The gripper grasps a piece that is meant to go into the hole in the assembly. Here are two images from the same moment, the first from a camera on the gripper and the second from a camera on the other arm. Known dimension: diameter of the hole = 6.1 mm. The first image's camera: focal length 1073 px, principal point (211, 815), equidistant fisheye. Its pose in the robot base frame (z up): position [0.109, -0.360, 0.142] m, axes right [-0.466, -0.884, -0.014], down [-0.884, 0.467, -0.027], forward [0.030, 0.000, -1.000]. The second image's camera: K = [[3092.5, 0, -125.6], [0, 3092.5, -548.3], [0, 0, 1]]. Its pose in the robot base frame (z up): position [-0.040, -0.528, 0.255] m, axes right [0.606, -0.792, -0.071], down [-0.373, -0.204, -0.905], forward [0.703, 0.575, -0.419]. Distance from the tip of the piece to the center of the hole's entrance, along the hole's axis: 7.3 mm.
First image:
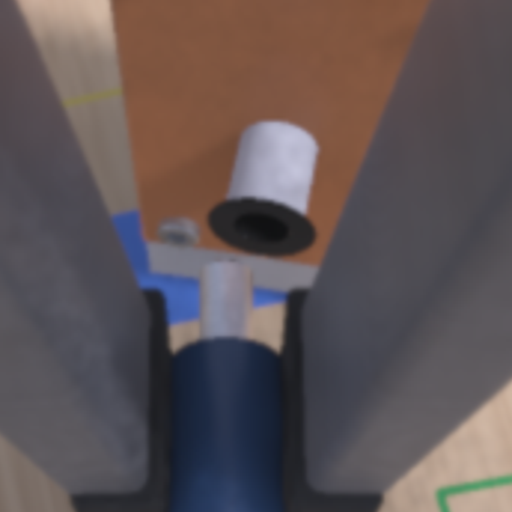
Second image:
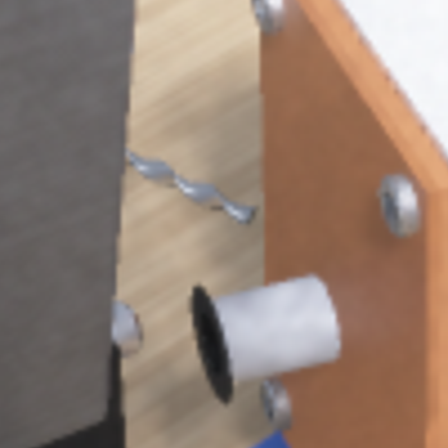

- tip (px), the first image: (225, 267)
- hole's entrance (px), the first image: (261, 227)
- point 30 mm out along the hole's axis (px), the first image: (211, 476)
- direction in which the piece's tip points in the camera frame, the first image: [0.00, -1.00, 0.01]
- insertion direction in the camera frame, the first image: [0.18, -0.98, 0.02]
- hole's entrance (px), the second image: (211, 344)
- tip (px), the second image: (133, 324)
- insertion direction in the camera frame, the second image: [0.97, -0.17, 0.20]
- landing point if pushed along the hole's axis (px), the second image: (202, 308)
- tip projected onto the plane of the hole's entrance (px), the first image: (237, 212)
